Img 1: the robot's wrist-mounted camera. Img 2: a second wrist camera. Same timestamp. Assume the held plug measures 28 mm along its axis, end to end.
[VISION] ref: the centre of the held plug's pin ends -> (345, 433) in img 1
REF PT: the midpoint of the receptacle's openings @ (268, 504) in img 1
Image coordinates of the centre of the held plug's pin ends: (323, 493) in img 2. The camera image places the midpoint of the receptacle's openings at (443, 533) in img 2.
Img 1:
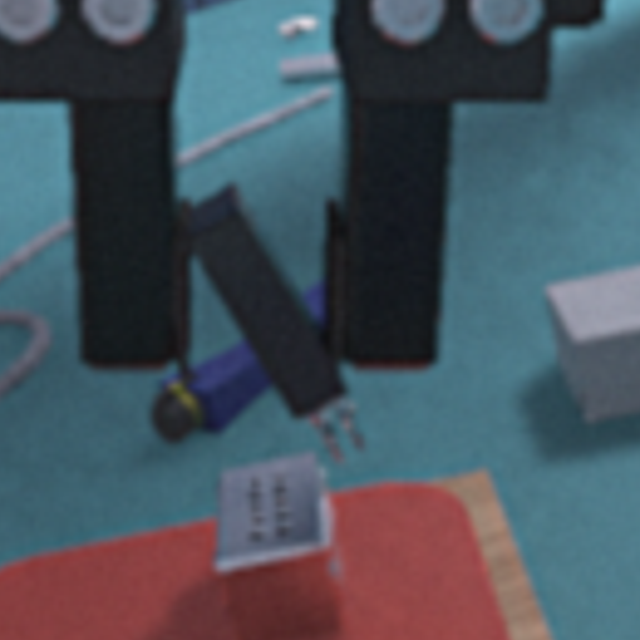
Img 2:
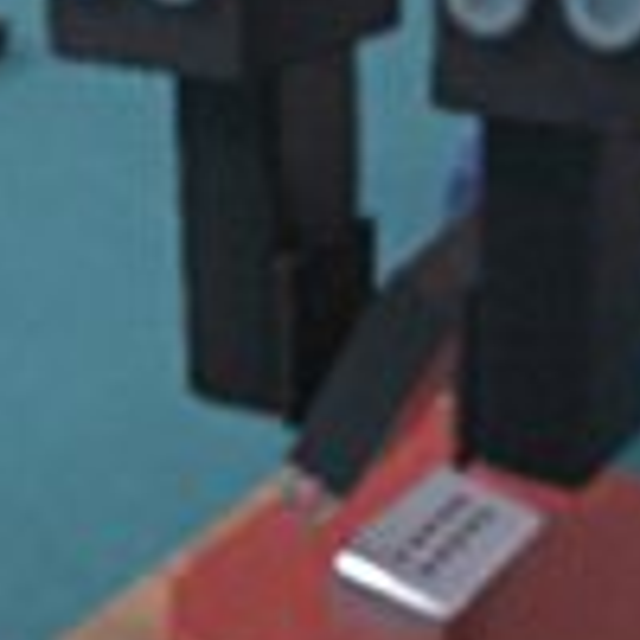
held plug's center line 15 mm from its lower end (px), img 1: (273, 314)
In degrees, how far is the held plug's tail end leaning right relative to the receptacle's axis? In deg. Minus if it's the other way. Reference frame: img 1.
-16
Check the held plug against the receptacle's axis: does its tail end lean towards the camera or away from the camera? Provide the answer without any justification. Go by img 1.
away
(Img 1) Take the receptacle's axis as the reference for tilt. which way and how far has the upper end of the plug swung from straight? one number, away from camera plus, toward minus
+3°
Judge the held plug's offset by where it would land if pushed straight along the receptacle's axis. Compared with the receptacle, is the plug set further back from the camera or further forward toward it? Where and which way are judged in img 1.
Further back
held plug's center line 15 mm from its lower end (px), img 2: (397, 370)
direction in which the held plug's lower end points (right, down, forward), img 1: [0.50, 0.83, 0.25]
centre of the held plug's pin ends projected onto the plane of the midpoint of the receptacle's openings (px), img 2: (318, 519)
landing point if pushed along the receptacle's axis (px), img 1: (350, 456)
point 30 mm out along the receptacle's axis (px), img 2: (524, 221)
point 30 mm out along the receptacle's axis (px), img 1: (195, 225)
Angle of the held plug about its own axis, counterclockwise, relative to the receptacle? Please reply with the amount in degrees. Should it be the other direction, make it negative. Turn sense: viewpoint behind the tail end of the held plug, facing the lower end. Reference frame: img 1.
+4
